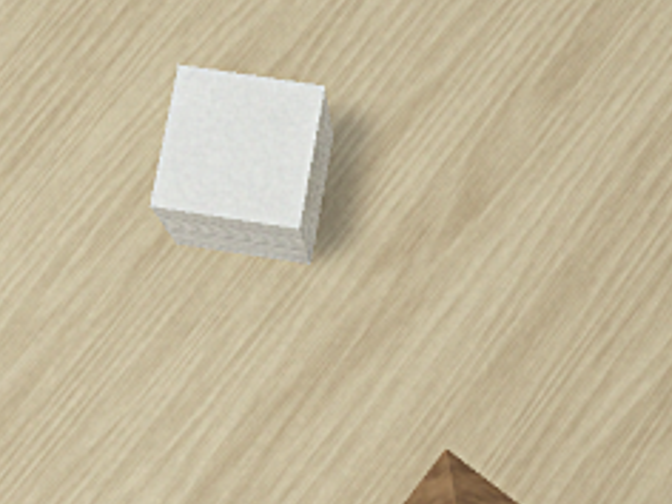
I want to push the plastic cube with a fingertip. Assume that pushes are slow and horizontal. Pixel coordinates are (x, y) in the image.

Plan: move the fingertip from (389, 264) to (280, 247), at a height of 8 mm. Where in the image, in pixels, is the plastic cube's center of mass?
(247, 168)

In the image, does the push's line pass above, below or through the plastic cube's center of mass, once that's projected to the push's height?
Below it

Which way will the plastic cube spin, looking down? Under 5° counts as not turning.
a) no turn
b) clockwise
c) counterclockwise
b
